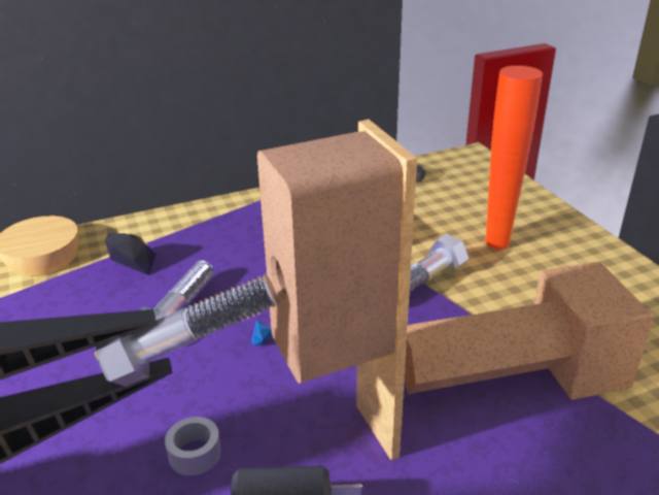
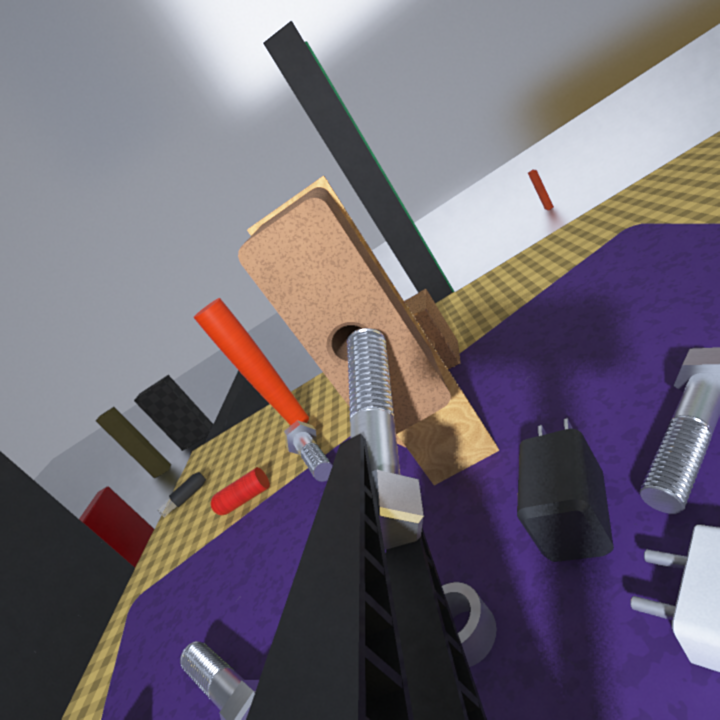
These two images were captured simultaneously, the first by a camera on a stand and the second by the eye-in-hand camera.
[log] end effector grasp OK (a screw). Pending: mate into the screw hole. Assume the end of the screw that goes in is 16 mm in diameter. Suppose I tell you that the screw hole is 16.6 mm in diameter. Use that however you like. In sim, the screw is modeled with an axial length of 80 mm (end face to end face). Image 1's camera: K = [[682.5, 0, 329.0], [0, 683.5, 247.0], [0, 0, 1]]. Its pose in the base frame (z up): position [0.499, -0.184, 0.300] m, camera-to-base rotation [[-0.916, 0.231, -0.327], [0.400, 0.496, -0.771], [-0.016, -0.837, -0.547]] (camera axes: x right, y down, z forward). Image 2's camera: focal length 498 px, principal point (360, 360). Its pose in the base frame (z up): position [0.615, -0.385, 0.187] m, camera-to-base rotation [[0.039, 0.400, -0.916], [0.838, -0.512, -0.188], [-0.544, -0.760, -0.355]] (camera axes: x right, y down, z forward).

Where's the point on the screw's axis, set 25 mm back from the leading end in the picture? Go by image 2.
(369, 389)

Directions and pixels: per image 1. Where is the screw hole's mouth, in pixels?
(277, 277)

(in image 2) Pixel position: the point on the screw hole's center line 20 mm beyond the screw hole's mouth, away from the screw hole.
(352, 364)

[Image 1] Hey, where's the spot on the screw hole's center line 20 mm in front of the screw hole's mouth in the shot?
(235, 288)

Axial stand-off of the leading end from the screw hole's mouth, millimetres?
5 mm

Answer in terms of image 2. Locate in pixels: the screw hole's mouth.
(351, 345)

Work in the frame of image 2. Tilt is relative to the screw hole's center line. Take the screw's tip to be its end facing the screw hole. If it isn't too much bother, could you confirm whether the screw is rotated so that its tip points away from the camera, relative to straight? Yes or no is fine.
No

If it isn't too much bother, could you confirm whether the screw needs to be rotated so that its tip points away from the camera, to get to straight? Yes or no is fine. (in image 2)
Yes

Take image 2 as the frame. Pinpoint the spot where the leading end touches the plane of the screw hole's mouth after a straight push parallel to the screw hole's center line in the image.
(365, 336)

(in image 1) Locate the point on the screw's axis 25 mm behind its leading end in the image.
(220, 311)

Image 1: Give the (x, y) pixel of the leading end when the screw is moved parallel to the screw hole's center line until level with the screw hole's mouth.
(283, 286)

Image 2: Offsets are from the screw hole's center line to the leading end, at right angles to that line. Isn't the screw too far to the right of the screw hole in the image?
Yes

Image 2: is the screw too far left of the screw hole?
no

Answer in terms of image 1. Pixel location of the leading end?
(272, 289)

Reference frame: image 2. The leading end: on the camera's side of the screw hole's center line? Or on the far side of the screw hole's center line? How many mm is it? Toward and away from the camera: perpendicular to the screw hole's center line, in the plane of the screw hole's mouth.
3 mm to the camera's side

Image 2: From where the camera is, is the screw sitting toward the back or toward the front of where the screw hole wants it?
front

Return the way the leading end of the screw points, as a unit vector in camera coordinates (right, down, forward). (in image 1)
[0.92, -0.39, -0.05]

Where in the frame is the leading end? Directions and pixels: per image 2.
(366, 341)
